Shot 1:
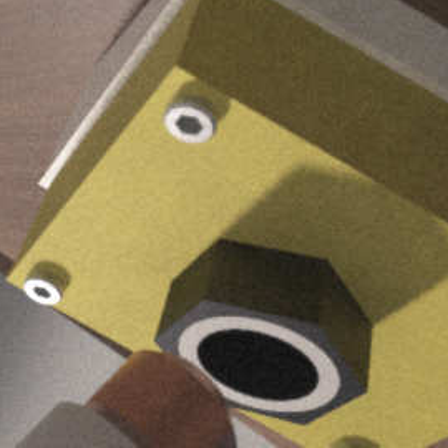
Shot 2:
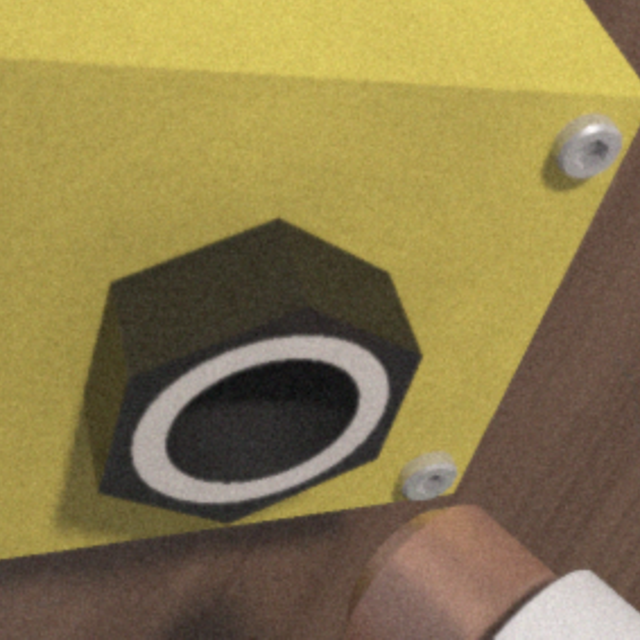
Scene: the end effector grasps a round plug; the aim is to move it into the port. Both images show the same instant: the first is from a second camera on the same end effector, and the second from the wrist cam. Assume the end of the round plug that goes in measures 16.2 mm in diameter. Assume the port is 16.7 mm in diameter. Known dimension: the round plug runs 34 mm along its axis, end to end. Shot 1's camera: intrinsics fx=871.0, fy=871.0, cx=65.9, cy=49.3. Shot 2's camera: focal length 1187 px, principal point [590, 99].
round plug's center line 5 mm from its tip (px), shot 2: [438, 603]
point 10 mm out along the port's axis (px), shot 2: [292, 521]
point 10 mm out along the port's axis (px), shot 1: [243, 434]
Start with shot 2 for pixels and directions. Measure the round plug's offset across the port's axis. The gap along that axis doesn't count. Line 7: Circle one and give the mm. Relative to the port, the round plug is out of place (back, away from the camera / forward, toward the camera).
Back, away from the camera, 10.1 mm
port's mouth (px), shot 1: [256, 365]
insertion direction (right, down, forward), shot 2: [-0.40, -0.62, 0.68]
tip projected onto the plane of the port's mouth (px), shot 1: [212, 310]
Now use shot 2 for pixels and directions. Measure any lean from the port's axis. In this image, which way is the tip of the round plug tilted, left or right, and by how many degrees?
Left, 24 degrees
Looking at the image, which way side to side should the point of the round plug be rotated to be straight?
Right
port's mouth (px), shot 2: [265, 422]
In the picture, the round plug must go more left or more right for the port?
More left
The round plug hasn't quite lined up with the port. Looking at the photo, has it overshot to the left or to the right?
It has overshot to the right.
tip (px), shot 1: [192, 391]
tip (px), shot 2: [399, 565]
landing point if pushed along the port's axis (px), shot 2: [362, 454]
